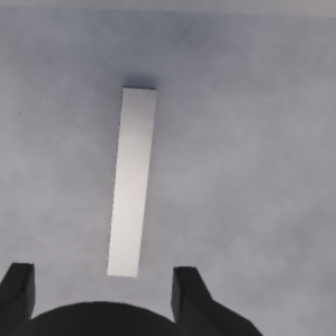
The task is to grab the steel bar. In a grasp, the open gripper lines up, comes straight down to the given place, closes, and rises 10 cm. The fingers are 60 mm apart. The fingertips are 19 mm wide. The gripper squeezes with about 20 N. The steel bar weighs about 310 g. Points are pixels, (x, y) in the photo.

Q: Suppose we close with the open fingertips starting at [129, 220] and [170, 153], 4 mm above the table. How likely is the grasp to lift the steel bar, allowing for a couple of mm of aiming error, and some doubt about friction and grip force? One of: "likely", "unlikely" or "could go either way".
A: unlikely
